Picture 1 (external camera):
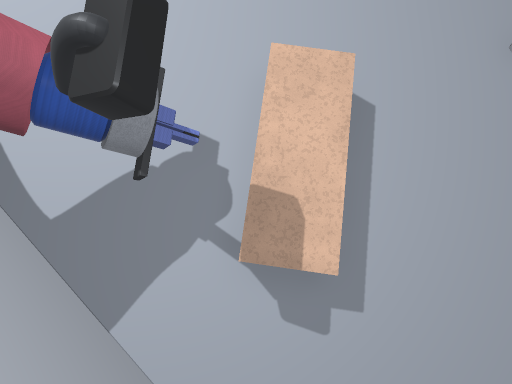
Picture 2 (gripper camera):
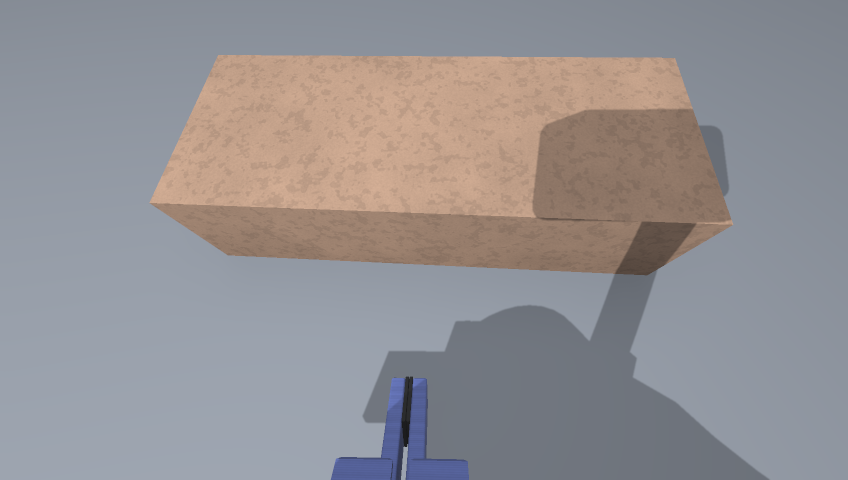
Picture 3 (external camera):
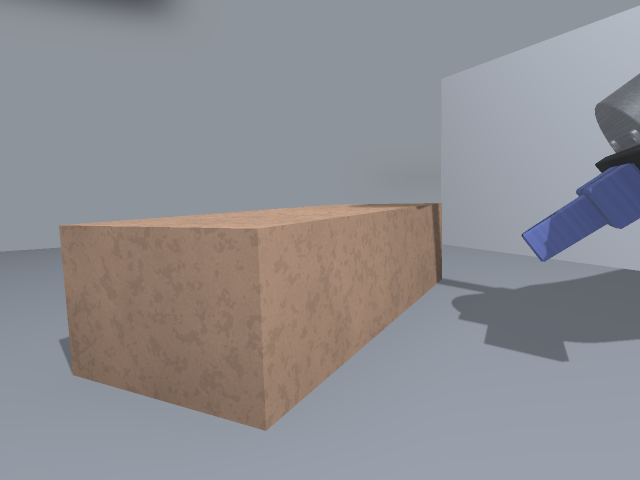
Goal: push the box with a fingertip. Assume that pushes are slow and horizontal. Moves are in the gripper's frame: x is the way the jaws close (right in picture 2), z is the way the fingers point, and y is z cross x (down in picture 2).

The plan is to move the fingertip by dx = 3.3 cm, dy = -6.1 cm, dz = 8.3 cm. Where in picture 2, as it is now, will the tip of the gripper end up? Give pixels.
[489, 143]

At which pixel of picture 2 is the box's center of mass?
[432, 164]

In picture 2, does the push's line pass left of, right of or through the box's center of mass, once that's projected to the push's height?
Right of it

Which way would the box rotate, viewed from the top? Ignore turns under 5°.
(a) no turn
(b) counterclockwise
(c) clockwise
b

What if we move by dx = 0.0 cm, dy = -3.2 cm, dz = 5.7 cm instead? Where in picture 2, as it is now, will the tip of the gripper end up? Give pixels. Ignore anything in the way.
[416, 227]

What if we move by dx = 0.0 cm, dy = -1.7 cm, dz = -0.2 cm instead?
[407, 356]

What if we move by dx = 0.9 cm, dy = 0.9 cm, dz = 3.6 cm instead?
[437, 332]

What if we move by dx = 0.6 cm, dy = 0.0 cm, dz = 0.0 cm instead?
[426, 389]

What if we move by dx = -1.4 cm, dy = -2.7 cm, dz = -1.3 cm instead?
[348, 360]

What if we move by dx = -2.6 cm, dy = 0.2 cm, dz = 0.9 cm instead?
[342, 371]
